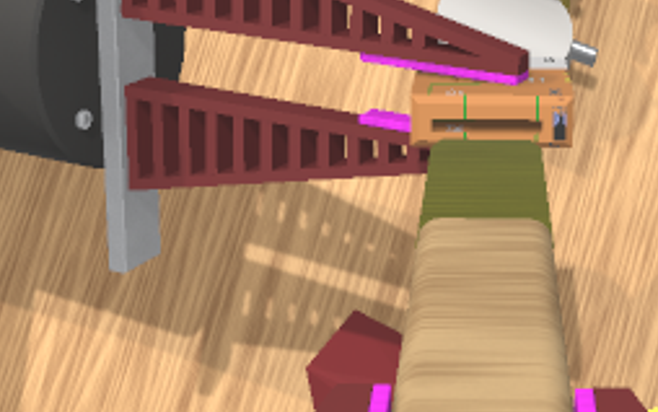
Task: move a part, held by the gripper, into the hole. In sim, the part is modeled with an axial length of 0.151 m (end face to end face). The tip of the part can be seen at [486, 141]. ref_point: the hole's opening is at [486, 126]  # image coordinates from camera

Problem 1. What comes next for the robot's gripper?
It's lined up and straight, so push it straight in.
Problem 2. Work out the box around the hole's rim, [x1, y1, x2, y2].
[430, 118, 542, 133]
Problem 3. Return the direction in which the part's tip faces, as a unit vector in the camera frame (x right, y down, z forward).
[0.02, -0.36, 0.93]
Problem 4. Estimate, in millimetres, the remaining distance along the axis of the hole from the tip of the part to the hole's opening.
Hard to tell from nearly end-on: roughly 4 to 37 mm. A look from the side would help.
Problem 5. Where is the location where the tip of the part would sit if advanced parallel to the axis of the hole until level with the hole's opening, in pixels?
[486, 126]
